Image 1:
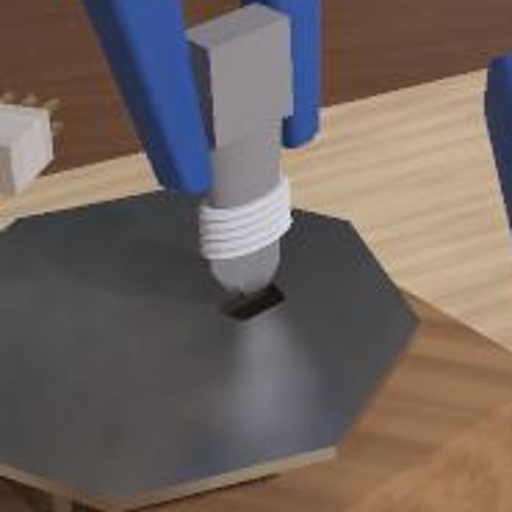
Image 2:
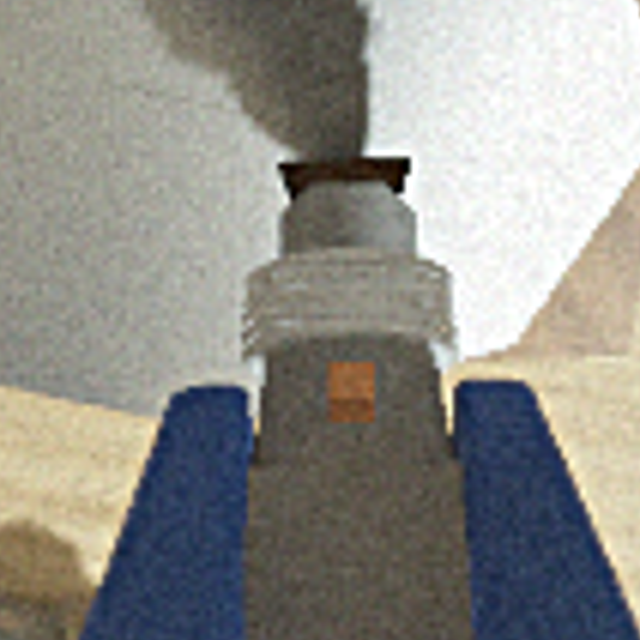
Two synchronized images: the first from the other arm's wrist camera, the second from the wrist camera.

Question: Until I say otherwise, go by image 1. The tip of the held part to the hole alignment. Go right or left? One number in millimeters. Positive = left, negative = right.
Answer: -0.6

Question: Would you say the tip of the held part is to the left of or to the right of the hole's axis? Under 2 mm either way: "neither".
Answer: neither
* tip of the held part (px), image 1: (249, 286)
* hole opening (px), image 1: (254, 302)
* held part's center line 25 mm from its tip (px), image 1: (242, 170)
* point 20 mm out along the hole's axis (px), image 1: (248, 210)
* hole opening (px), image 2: (345, 183)
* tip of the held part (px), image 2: (347, 197)
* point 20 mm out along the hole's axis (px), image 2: (351, 337)
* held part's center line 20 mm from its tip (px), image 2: (350, 357)
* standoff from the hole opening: 3.0 mm
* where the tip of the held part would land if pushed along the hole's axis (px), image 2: (346, 175)
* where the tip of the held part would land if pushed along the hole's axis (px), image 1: (250, 300)

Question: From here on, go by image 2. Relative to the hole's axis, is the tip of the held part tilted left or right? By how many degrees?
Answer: 1 deg right
